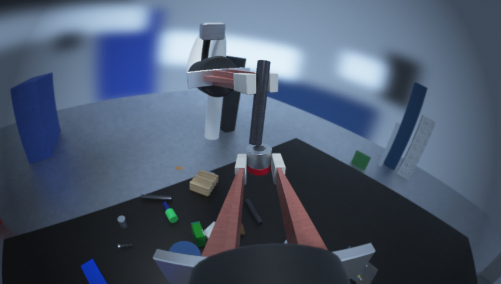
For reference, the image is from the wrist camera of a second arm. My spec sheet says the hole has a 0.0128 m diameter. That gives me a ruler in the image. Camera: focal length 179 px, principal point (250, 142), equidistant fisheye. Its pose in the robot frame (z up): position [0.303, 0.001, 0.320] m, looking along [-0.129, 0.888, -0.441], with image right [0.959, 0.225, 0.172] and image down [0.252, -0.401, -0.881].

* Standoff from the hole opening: 7 mm
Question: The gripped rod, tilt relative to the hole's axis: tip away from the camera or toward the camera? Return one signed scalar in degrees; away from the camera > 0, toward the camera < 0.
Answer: -11
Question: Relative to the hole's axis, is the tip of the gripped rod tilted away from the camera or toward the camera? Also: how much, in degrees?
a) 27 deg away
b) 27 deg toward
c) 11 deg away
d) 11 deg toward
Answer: d
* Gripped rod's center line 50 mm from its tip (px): (261, 88)
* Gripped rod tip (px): (255, 143)
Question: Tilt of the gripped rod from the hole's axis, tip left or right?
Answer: Left
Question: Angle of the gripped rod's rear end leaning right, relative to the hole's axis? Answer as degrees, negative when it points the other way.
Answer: 6
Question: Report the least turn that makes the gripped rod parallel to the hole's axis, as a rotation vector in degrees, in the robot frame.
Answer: [11, -4, 2]
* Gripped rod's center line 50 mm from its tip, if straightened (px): (254, 89)
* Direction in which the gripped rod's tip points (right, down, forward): [-0.10, 0.96, 0.25]
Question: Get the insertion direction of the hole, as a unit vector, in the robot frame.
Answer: [0.19, 0.02, -0.98]
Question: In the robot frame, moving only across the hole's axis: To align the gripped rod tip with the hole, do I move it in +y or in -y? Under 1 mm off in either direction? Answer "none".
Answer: +y
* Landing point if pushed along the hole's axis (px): (255, 149)
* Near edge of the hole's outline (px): (259, 151)
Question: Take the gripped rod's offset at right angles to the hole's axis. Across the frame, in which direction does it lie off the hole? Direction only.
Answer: left
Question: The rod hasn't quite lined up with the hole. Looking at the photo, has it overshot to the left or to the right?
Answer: It has overshot to the left.
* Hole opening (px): (259, 148)
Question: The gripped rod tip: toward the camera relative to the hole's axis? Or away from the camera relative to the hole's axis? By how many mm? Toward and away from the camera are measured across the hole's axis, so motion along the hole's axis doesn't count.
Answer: Toward, 3 mm
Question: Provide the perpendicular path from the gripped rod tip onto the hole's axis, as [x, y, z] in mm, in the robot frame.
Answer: [2.9, 4.1, 0.6]
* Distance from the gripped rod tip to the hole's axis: 5 mm
